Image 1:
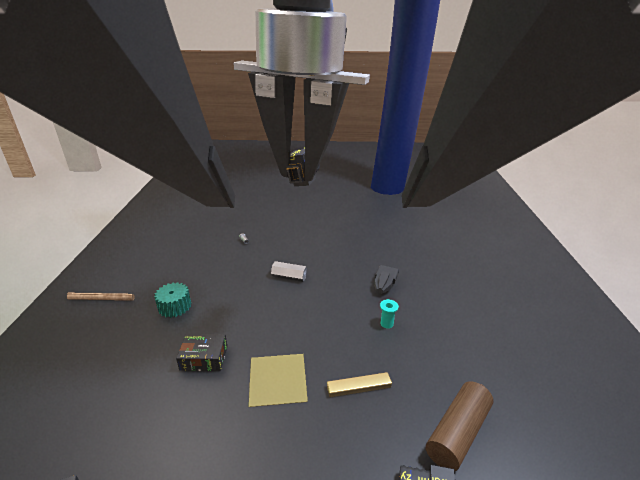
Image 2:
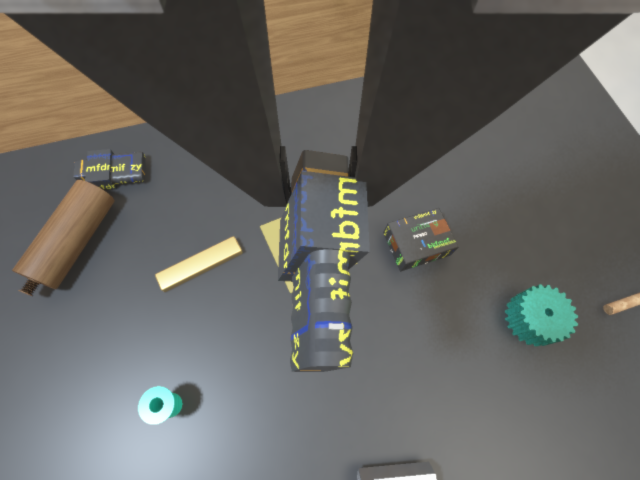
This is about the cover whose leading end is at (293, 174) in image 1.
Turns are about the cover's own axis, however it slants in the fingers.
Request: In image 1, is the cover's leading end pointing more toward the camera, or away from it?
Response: toward
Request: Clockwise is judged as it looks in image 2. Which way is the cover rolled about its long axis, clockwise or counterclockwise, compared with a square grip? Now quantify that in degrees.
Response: clockwise, 15°
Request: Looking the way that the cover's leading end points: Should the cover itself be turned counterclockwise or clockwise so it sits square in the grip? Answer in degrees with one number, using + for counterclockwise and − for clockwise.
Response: 15
